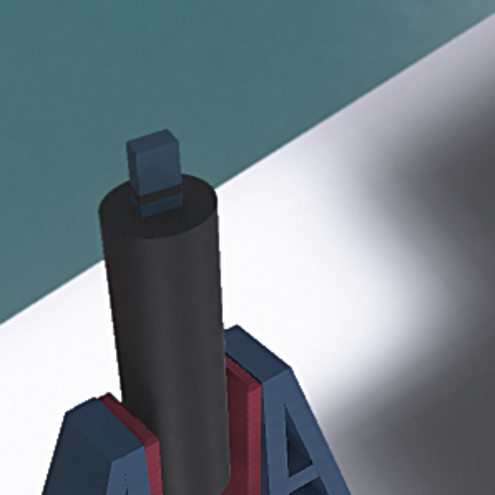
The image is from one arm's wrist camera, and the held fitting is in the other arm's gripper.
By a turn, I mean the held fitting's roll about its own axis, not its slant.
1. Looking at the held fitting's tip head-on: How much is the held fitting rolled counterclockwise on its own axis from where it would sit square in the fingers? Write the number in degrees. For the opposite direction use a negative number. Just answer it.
-13
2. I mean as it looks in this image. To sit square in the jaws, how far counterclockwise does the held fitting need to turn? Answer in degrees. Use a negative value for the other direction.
13
